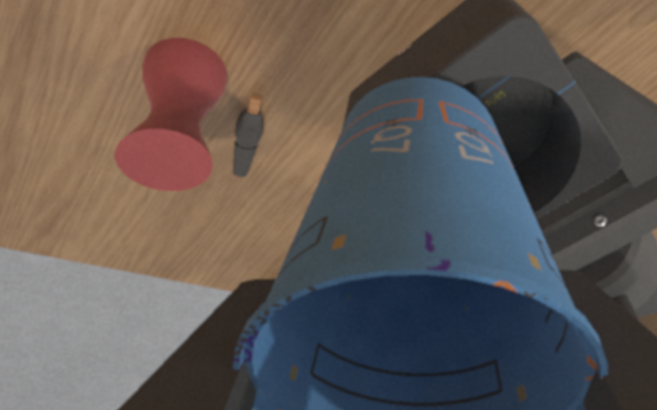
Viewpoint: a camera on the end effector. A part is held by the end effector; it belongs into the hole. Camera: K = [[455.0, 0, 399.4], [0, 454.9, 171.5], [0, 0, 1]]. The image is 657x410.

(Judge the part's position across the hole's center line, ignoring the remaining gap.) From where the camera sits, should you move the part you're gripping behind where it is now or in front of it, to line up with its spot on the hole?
Behind
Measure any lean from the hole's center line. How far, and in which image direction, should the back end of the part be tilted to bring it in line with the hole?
4° to the right
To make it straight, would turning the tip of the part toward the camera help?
No
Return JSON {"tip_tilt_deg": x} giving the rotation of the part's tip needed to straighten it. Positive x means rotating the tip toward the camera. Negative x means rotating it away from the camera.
{"tip_tilt_deg": -4}
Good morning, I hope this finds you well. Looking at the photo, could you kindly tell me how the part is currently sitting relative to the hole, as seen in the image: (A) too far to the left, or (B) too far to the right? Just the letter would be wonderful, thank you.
A
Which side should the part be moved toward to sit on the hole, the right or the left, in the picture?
right
